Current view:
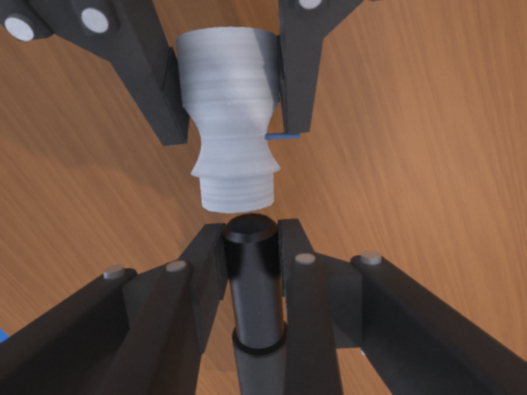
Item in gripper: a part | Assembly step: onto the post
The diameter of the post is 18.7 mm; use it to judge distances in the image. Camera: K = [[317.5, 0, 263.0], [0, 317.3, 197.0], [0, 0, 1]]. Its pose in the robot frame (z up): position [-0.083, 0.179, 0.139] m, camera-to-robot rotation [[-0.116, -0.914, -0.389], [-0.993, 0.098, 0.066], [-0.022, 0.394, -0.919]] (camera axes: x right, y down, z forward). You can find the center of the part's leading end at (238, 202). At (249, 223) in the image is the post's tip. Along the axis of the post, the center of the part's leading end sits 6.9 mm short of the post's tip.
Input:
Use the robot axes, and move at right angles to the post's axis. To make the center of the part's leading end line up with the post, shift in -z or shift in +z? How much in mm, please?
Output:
+z, 1.6 mm
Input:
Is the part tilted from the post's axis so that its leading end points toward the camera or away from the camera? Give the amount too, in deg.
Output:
Toward, 8.6°
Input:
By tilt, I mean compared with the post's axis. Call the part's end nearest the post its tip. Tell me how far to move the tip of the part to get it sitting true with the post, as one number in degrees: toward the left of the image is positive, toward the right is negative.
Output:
-2.4°
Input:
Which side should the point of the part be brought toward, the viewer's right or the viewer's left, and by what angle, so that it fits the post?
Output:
The viewer's right, 2.4°
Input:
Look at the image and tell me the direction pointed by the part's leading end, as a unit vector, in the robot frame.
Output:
[-0.99, 0.06, 0.15]
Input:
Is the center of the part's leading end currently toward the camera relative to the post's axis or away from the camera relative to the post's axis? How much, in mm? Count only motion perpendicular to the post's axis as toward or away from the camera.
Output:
Away, 1.9 mm
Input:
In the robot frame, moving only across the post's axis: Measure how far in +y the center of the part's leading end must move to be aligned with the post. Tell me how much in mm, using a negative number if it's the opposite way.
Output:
-3.0
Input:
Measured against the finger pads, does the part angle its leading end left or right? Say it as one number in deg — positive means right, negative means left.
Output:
-2.7
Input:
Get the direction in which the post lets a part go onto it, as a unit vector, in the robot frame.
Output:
[-1.00, 0.04, 0.00]
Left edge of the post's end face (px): (227, 225)
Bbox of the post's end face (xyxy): [227, 213, 271, 234]
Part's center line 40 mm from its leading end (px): (229, 72)
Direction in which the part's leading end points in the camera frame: [0.05, 0.97, 0.25]
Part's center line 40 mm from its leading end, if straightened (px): (223, 71)
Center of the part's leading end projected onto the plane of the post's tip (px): (240, 221)
